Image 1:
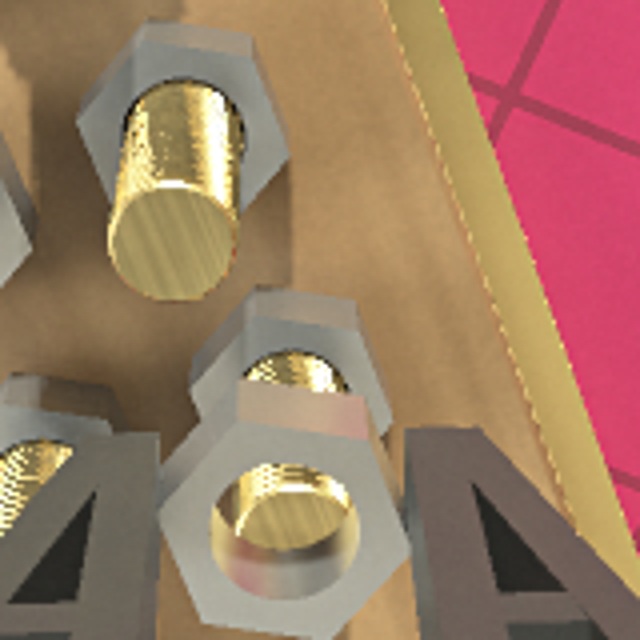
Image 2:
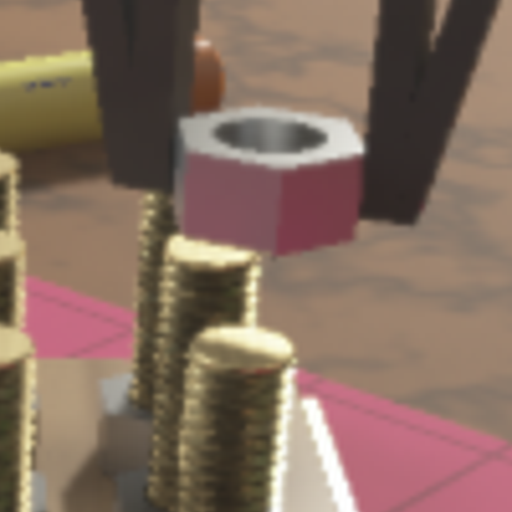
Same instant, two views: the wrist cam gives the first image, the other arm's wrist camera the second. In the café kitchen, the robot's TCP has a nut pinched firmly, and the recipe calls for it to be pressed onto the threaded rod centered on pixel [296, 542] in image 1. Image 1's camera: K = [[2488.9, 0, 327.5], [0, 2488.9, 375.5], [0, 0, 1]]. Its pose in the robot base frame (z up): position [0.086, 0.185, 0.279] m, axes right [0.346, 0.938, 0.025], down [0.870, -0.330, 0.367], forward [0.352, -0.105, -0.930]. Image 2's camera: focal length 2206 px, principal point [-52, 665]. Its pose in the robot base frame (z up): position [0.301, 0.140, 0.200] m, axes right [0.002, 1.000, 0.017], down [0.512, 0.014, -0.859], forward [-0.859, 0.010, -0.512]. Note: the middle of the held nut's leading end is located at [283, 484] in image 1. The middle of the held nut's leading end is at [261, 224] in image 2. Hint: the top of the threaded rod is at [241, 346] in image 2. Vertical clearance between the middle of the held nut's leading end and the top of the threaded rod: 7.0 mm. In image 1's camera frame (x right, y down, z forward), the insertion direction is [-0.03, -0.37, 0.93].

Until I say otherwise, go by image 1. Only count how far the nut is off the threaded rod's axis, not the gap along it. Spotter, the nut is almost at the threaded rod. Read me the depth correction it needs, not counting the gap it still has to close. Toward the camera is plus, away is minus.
-7 mm
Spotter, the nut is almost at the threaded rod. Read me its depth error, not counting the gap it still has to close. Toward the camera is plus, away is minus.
+7 mm
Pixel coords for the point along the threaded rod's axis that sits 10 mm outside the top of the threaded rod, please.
[298, 614]
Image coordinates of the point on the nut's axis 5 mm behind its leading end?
[284, 519]
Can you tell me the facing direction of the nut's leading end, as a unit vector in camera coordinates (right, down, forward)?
[-0.02, -0.37, 0.93]
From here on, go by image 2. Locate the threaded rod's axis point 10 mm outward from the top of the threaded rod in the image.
[253, 216]
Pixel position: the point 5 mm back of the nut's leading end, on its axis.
[267, 159]
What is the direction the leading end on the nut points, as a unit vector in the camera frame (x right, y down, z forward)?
[-0.01, 0.86, 0.51]
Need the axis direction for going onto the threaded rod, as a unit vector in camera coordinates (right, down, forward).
[-0.02, 0.86, 0.51]
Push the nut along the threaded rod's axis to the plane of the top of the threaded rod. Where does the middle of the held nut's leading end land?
[253, 311]
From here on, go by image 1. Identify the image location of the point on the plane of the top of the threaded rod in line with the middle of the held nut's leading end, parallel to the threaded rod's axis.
[282, 438]
